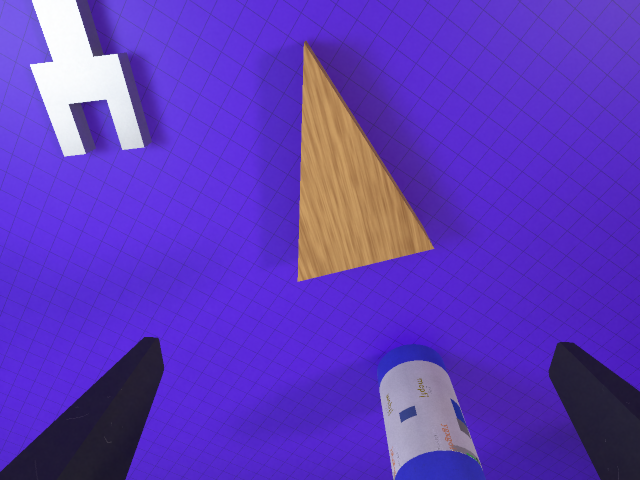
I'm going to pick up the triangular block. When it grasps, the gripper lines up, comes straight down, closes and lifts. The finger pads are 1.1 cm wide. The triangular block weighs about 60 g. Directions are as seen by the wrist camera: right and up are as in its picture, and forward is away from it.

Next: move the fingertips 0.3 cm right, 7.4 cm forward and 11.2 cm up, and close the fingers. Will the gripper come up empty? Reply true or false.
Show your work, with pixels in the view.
Open fingertips: [233, 36] and [467, 39]
Their height above the table: 1.7 cm
Way in: clear.
The fingers overlap it by 1.0 cm from their tips.
Width at the pads: 0.3 cm
Once gripped, the pads press on it about 20° from head-on.
Weight: about 60 g
Center of mass: [345, 191], 6.8 cm horizontally from the middle of where it's gripped
The pads can hold that.
Answer: false

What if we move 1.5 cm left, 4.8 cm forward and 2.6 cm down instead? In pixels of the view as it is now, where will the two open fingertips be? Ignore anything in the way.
[169, 389] and [440, 392]

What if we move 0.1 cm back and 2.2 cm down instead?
[159, 442] and [554, 446]

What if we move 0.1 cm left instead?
[158, 352] and [549, 357]

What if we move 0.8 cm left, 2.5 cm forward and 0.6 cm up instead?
[166, 311] and [484, 314]

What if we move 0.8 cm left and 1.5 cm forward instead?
[153, 339] and [497, 343]

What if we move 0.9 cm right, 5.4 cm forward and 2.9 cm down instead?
[238, 393] and [500, 396]

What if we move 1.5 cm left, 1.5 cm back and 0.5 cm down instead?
[65, 394] and [520, 400]
